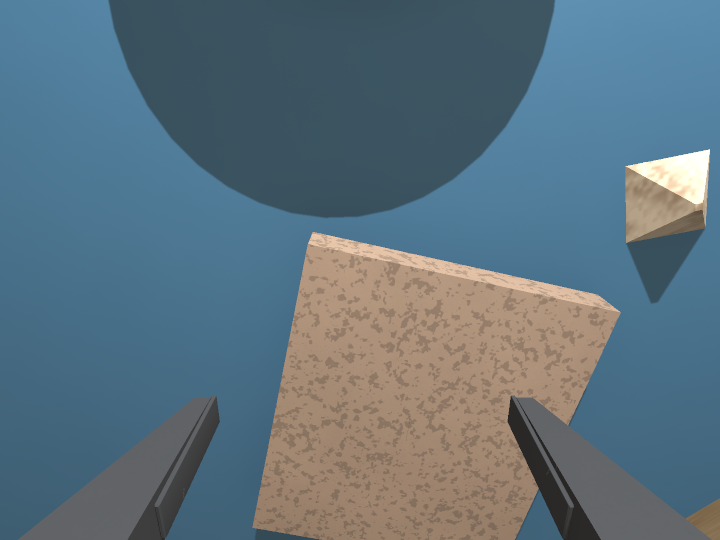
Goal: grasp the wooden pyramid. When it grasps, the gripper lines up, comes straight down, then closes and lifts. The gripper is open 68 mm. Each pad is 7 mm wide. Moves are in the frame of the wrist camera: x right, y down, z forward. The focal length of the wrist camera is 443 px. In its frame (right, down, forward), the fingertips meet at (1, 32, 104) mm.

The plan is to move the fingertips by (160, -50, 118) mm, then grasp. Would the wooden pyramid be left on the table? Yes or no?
Yes
